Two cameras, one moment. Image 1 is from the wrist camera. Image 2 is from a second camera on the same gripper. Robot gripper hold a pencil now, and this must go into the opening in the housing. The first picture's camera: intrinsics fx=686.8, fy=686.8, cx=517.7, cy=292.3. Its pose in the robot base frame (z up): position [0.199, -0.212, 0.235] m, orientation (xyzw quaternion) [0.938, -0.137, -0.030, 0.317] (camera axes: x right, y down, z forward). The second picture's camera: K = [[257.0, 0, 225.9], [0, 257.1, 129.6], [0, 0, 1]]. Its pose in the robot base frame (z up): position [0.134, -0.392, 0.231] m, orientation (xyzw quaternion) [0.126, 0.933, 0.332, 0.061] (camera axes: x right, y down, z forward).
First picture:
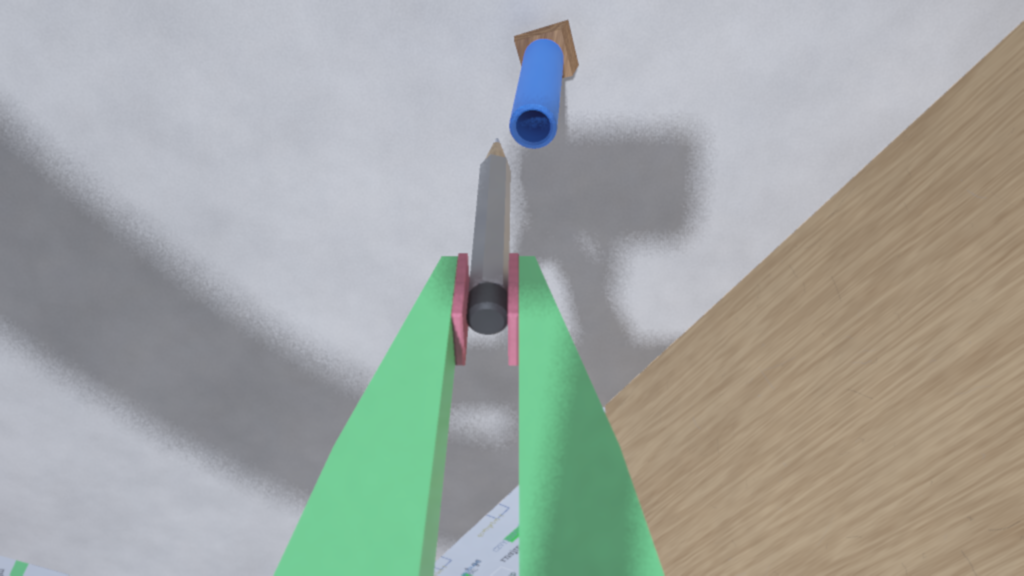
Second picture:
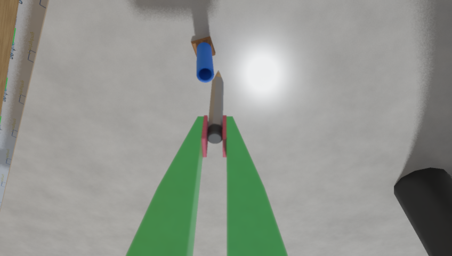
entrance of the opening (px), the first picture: [533, 127]

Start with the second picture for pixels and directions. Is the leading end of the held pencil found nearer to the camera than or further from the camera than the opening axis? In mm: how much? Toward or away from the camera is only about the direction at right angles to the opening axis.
nearer, 3 mm

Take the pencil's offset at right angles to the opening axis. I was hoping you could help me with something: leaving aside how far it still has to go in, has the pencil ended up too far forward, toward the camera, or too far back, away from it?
forward
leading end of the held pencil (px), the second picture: [218, 70]
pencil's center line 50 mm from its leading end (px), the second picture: [216, 102]
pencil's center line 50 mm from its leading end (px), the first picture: [492, 225]

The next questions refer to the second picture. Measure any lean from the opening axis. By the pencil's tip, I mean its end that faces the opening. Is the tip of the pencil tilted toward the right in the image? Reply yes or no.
yes

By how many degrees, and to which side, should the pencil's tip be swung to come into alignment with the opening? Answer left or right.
4.9 degrees, left
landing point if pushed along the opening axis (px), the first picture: [497, 137]
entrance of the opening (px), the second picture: [205, 74]
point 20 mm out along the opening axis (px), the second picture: [205, 85]
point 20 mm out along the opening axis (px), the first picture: [528, 157]
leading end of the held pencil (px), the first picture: [497, 139]
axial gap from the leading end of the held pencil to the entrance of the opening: 1 mm

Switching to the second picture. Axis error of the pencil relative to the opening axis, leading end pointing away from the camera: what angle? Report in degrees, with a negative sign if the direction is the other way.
-0.4

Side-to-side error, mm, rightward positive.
11 mm

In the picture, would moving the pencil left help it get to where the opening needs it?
Yes
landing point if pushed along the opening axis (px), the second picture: [218, 70]
